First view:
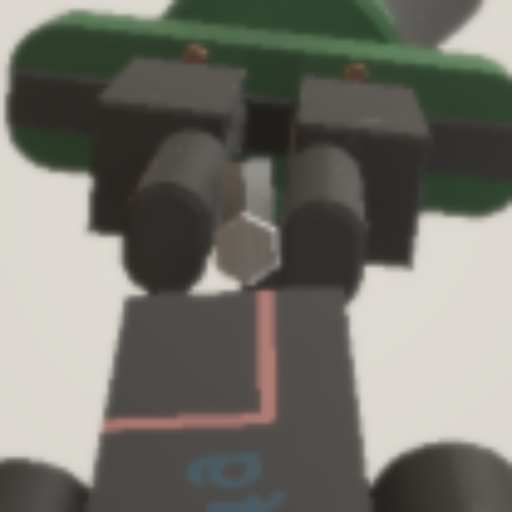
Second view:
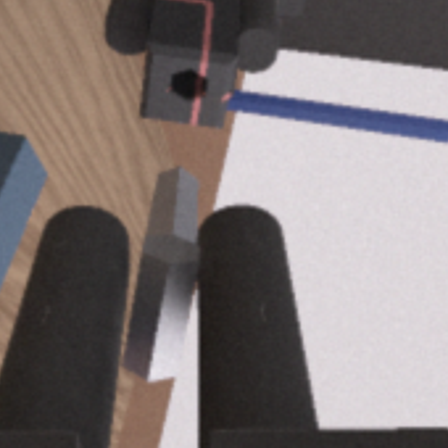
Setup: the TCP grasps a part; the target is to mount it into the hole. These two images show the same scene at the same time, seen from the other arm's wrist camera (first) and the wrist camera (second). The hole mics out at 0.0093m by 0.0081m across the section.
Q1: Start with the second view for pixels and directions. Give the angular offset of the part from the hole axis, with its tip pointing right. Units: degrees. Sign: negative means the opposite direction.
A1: -0.1

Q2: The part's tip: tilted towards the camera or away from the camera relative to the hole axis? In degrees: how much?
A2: 28.6° away

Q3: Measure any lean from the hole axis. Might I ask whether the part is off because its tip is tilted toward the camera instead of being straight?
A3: No

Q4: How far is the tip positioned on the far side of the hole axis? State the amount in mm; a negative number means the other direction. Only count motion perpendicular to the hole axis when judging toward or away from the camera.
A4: +0.1
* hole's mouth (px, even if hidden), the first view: (244, 399)
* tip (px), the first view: (246, 249)
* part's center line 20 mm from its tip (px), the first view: (248, 247)
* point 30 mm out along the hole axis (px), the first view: (247, 249)
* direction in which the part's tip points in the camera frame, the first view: [0.02, -0.04, -1.00]
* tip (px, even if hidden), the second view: (176, 187)
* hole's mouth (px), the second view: (188, 85)
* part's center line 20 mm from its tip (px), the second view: (171, 231)
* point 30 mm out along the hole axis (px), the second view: (176, 187)
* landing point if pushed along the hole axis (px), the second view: (187, 85)
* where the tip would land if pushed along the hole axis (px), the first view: (244, 398)

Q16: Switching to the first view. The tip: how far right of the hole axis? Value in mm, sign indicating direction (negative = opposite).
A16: -0.1

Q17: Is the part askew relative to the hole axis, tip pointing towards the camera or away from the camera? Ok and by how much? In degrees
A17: 28.6° towards

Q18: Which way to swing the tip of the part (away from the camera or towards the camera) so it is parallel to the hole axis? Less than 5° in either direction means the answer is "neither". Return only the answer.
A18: away
